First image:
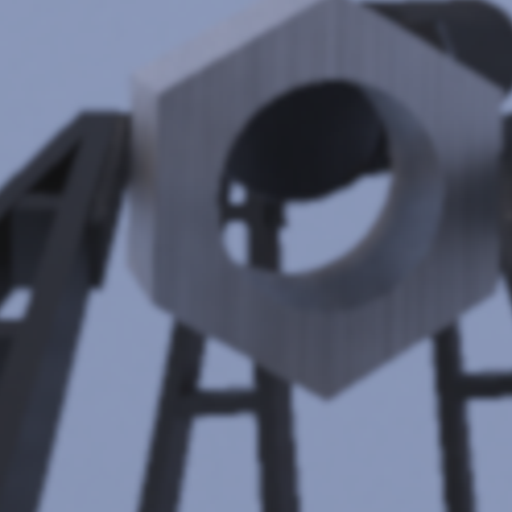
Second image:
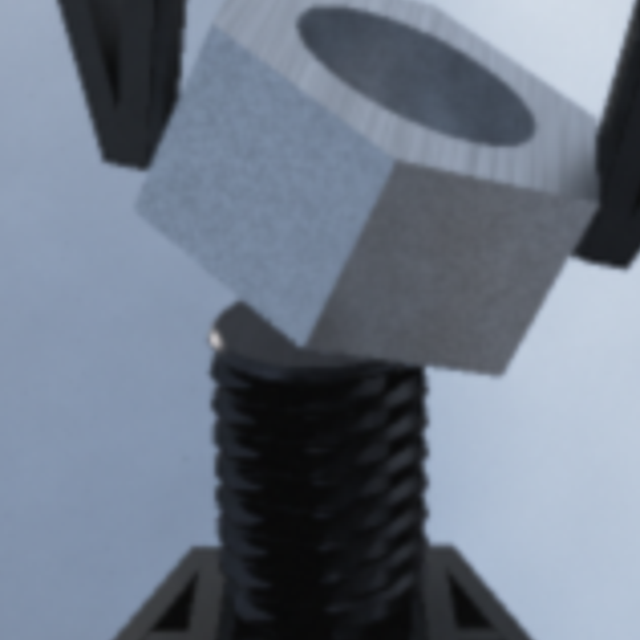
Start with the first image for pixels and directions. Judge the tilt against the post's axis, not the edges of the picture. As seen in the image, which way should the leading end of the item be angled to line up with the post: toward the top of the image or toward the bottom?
bottom

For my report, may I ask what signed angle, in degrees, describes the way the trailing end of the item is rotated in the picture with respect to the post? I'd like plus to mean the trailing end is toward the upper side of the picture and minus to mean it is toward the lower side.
-3°

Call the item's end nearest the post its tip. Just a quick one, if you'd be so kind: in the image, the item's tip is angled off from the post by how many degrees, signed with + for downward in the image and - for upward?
-3°

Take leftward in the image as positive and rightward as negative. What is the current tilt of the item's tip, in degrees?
25°

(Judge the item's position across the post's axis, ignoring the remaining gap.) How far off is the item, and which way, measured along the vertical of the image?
3.7 mm toward the bottom

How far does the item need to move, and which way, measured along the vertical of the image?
3.7 mm toward the top

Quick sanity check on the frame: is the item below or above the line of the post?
Below

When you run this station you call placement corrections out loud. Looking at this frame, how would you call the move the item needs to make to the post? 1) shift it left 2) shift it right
1
